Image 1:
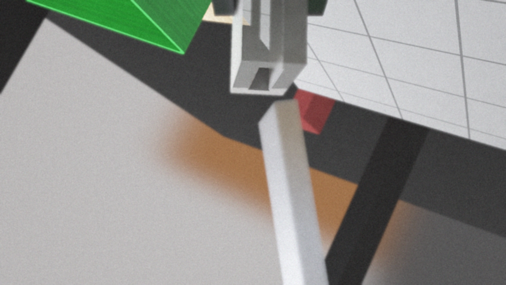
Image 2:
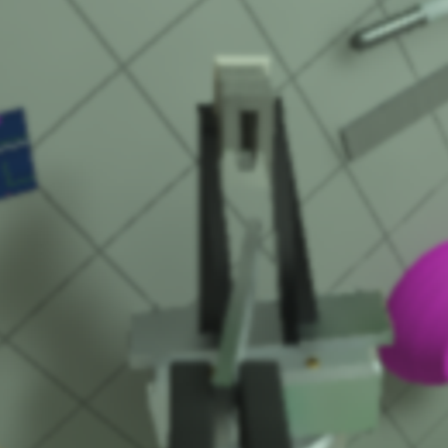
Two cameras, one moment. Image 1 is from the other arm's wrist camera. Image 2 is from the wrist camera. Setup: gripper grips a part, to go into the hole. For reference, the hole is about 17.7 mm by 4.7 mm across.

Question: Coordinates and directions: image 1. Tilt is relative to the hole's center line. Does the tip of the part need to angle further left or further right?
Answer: Further right
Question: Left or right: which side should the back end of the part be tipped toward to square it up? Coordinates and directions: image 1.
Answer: Left
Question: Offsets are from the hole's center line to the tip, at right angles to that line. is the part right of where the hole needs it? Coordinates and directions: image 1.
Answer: yes
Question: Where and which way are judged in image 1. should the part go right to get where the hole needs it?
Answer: no
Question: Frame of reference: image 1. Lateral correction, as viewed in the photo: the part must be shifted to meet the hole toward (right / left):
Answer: Left
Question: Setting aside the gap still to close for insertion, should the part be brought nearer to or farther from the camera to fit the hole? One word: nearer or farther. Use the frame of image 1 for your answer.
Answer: farther
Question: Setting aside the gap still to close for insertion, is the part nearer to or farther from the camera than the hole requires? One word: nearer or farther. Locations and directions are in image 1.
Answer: nearer
